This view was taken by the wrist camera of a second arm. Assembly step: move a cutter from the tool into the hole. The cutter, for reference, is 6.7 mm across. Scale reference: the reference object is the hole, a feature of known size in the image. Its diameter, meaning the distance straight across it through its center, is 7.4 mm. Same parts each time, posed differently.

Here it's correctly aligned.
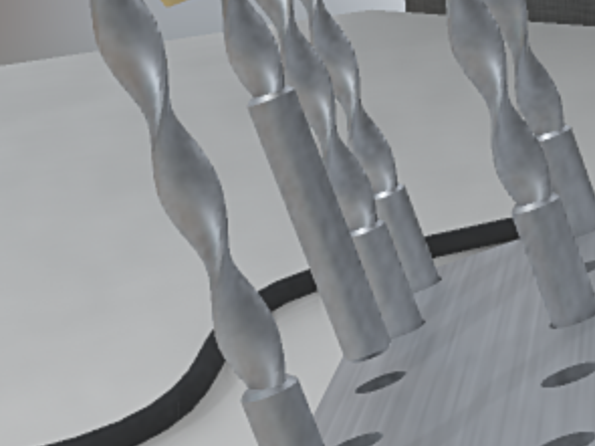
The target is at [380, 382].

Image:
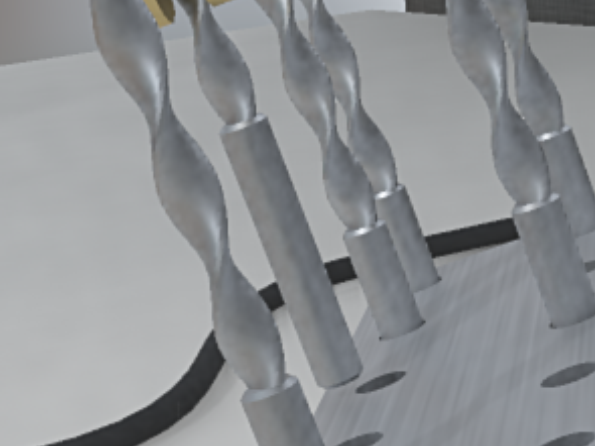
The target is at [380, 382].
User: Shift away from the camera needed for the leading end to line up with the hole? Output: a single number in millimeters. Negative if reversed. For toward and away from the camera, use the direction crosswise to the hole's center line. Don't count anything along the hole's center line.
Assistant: 0
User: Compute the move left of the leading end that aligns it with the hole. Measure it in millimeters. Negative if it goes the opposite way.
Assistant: -5

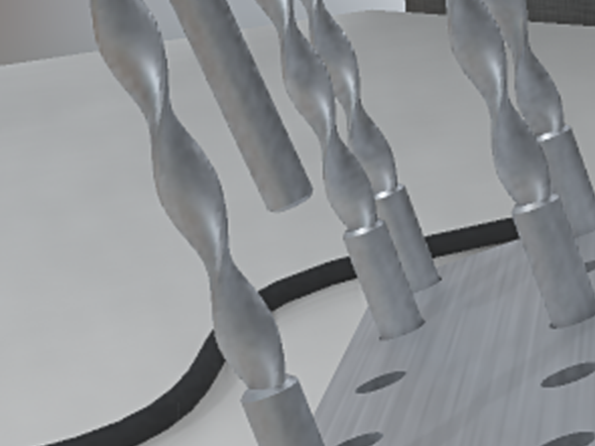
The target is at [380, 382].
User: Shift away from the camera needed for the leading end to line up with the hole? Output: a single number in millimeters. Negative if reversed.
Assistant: 0
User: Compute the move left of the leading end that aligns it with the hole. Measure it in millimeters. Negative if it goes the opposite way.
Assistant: -2

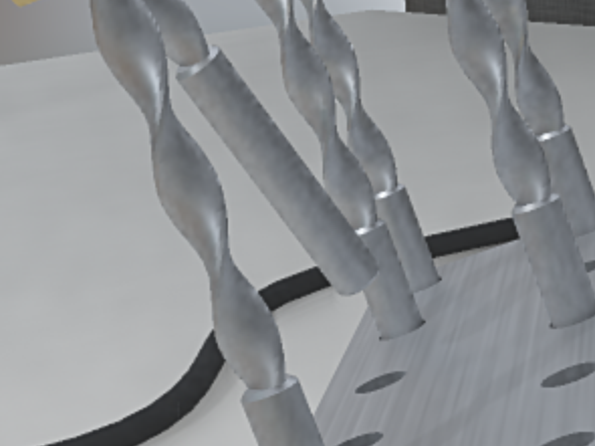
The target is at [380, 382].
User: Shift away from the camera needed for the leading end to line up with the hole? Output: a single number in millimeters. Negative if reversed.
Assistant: 3
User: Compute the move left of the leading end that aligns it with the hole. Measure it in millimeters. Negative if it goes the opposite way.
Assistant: 2

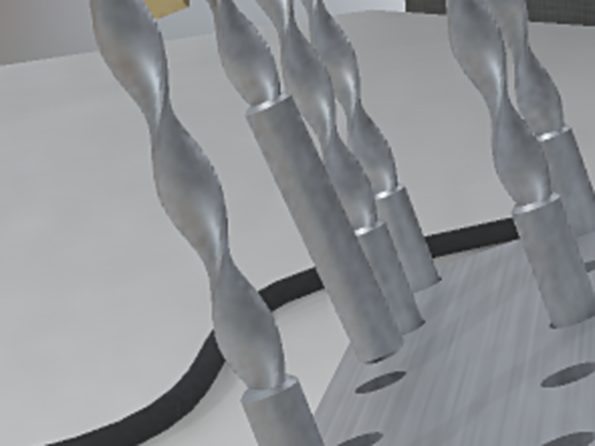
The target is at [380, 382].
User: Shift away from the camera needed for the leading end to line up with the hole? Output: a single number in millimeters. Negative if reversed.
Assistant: 0
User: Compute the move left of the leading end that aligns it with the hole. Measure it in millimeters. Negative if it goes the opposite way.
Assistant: 2

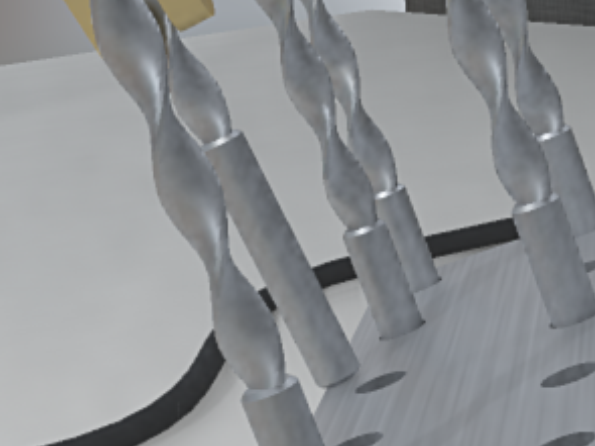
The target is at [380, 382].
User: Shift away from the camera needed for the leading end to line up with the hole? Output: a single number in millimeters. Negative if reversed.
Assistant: -9
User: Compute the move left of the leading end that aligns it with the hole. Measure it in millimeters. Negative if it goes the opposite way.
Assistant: -5
